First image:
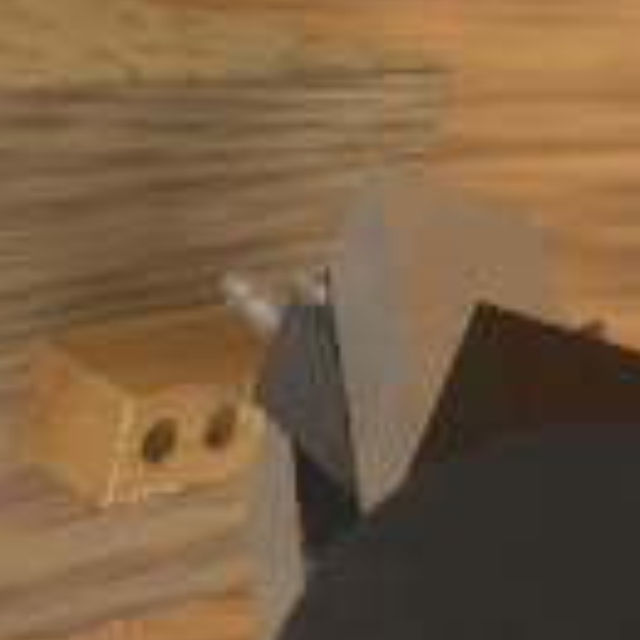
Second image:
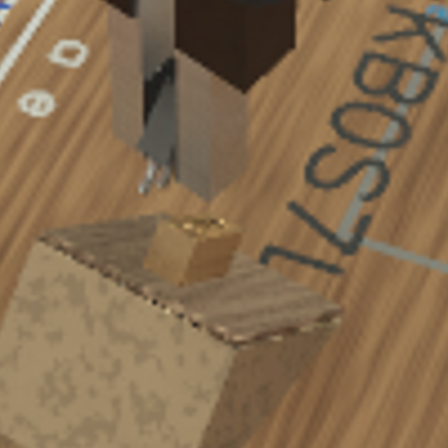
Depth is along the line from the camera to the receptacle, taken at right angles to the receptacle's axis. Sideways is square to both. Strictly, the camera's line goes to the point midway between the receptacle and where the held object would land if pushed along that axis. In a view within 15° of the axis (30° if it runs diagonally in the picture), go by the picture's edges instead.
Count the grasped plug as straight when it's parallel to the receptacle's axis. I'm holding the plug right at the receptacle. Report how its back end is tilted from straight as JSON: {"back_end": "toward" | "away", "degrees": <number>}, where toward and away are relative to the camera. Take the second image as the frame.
{"back_end": "toward", "degrees": 10}
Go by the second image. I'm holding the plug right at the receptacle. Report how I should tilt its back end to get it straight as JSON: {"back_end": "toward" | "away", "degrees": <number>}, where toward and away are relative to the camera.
{"back_end": "away", "degrees": 10}
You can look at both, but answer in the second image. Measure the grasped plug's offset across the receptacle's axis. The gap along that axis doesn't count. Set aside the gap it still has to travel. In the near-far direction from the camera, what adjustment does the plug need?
Move it nearer the camera.
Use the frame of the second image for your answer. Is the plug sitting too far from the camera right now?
Yes
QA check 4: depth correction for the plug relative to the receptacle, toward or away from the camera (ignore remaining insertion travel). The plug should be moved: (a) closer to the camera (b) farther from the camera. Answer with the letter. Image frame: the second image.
a
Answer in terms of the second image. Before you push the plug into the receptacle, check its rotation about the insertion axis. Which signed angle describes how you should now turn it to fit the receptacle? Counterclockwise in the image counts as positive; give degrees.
+3°
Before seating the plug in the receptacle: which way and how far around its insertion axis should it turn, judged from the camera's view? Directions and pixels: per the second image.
counterclockwise 3°
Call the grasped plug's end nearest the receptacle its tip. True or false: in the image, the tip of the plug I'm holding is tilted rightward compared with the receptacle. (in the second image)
False
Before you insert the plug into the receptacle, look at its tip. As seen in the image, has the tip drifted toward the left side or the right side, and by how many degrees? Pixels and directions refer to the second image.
The left side, 2 degrees
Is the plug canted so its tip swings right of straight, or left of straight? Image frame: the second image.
Left
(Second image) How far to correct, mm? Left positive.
-13.0 mm
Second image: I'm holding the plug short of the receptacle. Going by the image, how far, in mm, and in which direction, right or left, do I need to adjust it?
13.0 mm, right
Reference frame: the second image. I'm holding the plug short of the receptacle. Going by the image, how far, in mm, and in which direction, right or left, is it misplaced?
13.0 mm, left
